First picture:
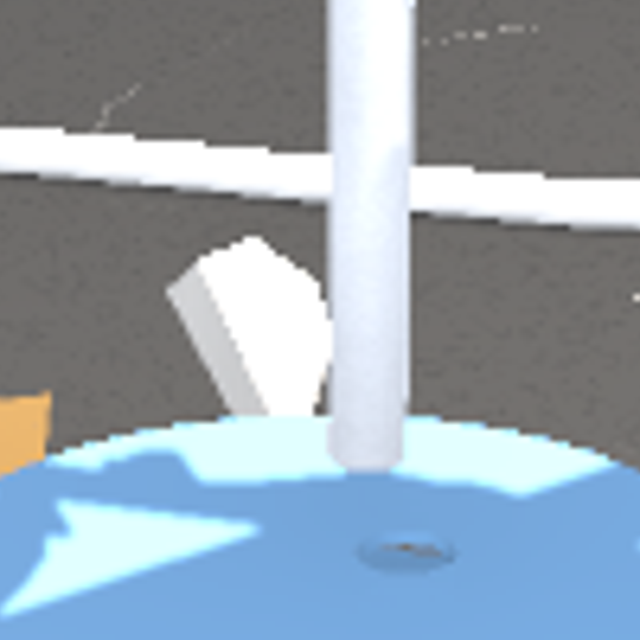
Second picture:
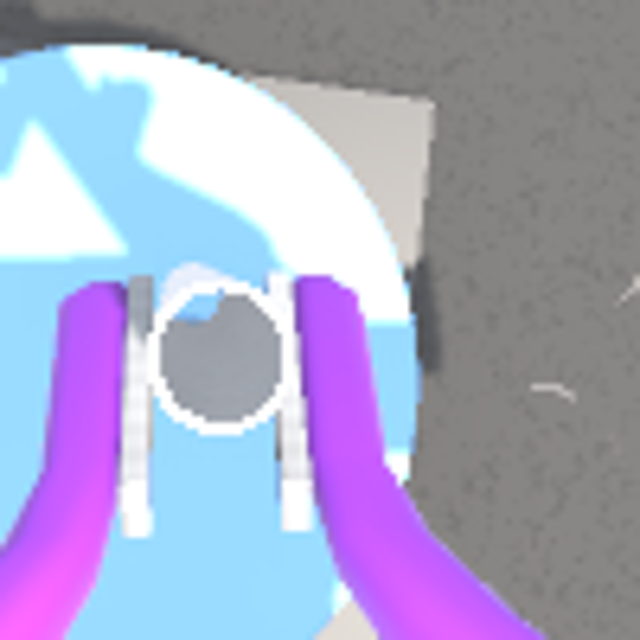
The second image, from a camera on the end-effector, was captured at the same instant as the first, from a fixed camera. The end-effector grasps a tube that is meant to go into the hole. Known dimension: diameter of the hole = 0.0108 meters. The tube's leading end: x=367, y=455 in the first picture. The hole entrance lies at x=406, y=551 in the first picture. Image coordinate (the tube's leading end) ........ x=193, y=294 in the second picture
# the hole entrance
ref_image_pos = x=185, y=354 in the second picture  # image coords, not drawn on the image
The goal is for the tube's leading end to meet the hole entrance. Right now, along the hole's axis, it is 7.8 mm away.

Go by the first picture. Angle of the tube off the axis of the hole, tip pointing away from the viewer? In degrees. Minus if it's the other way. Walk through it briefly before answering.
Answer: If it were straight, the tube would be seen about 66° from end-on
It's seen about 67° from end-on
Its tail end leans 67 - 66 = 1° away from the viewer, so its tip points toward the viewer
Final answer: -1

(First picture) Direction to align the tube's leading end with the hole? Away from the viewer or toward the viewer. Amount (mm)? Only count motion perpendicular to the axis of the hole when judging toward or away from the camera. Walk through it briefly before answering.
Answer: Tip at x=367, y=455, hole at x=406, y=551
Gap along the axis ≈ 7.8 mm
Pushed straight in, it lands at x=367, y=522
Its miss has a component of 29.6 px away from the viewer
Scale that way ≈ 3.95 px/mm
Offset = 29.6 / 3.95 = 7.5 mm
Final answer: toward, 7.5 mm

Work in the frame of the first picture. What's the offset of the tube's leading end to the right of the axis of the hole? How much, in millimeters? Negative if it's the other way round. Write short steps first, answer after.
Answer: Tip at x=367, y=455, hole at x=406, y=551
Gap along the axis ≈ 7.8 mm
Pushed straight in, it lands at x=367, y=522
Its miss has a component of 38.0 px to the left
Scale that way ≈ 9.32 px/mm
Offset = 38.0 / 9.32 = 4.1 mm
Final answer: -4.1

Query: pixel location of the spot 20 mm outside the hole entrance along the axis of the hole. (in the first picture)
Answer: x=405, y=376

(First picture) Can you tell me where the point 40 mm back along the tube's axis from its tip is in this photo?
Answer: x=371, y=93

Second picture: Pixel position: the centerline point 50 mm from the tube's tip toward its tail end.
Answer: x=199, y=308

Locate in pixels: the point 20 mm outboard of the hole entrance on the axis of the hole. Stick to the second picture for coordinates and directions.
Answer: x=183, y=365

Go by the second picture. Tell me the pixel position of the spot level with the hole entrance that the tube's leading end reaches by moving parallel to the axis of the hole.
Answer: x=193, y=293
